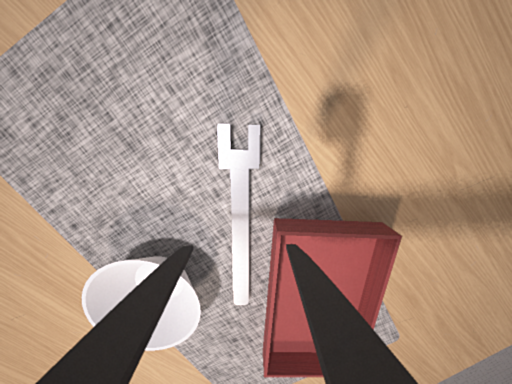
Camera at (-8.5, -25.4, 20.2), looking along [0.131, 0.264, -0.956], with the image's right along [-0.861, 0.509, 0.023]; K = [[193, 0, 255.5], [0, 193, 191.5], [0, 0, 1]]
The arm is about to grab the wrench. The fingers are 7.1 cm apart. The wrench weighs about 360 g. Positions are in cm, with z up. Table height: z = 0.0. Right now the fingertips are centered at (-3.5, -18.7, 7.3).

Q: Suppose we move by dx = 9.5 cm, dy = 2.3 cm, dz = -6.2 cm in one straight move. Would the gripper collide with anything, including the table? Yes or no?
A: Yes

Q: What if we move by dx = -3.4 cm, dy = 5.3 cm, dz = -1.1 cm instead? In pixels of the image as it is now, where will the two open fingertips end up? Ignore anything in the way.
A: (265, 267) and (346, 266)

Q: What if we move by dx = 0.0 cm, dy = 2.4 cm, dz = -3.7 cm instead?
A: (218, 244) and (290, 242)

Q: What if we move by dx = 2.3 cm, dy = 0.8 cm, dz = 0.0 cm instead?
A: (175, 268) and (265, 266)
